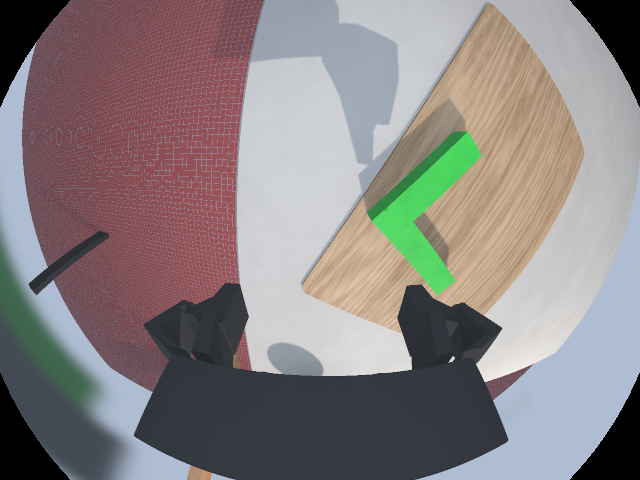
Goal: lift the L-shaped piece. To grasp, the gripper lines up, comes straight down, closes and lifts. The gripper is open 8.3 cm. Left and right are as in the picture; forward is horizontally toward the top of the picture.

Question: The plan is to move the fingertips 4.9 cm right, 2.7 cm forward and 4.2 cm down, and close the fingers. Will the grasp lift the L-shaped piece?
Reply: Yes.
